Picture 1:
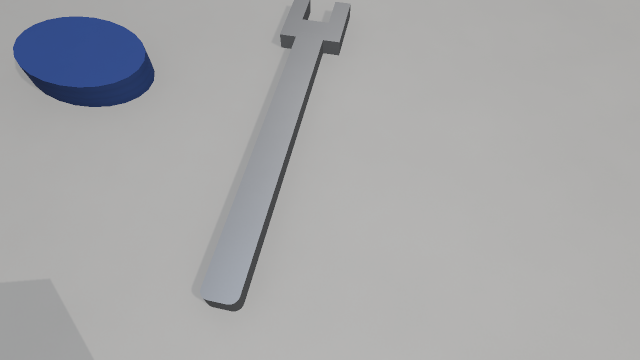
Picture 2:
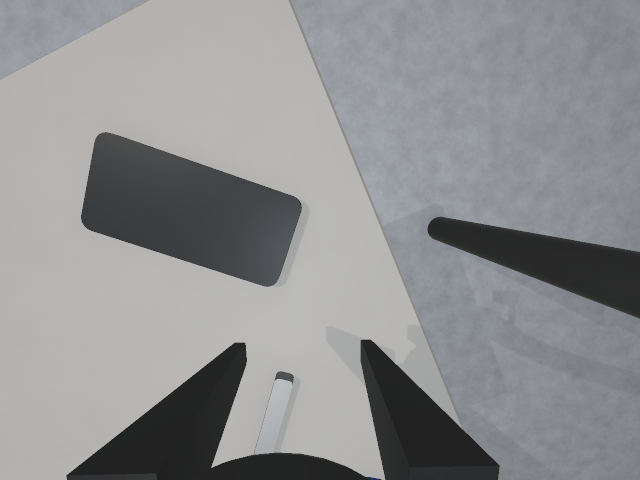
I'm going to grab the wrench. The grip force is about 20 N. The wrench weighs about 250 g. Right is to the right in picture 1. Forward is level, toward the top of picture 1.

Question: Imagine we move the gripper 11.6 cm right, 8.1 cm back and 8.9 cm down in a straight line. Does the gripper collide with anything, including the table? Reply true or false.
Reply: true
